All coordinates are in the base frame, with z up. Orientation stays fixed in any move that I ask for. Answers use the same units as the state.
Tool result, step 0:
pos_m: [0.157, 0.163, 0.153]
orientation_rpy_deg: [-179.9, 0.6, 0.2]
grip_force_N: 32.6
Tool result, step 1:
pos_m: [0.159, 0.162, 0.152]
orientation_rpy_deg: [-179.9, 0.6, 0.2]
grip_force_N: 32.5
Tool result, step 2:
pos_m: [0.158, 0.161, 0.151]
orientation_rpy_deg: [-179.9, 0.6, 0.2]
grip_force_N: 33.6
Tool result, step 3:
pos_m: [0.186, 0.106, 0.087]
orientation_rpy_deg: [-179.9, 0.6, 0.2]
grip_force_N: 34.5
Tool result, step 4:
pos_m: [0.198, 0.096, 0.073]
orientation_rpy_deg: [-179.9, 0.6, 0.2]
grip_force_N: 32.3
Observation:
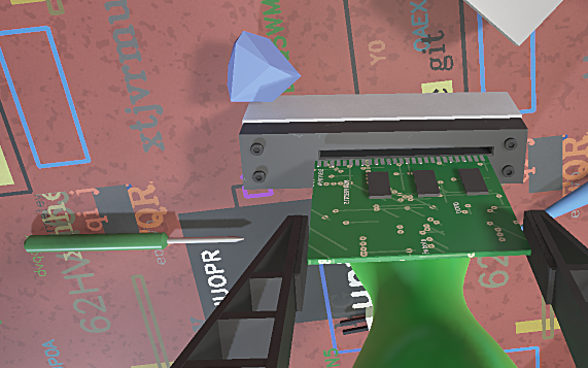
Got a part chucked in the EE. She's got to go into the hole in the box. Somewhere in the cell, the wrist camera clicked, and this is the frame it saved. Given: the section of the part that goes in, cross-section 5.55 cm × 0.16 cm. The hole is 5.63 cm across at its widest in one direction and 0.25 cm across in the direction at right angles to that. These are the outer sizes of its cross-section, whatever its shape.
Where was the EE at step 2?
[0.158, 0.161, 0.151]
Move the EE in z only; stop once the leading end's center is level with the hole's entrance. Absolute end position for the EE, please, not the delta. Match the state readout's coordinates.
[0.198, 0.096, 0.070]
